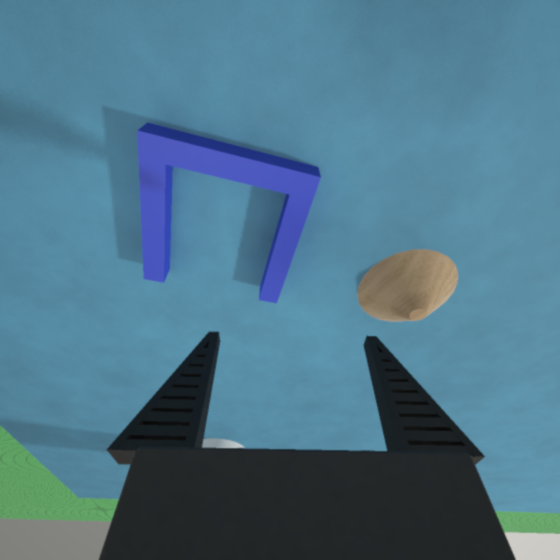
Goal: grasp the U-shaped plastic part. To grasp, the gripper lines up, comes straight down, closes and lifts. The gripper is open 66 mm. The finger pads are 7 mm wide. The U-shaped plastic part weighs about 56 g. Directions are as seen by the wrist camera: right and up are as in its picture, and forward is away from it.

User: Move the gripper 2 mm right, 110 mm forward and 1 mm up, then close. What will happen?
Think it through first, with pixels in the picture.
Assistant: Open fingertips: (249, 310) and (330, 313)
Their height above the table: 12 mm
Way in: clear.
Between the pads: nothing. They close 10 mm to the side of it.
Answer: The fingers miss it, and close on air.

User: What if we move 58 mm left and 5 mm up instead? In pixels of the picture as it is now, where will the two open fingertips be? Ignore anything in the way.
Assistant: (91, 325) and (237, 329)

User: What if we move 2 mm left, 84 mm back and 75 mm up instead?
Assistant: (118, 6) and (478, 25)
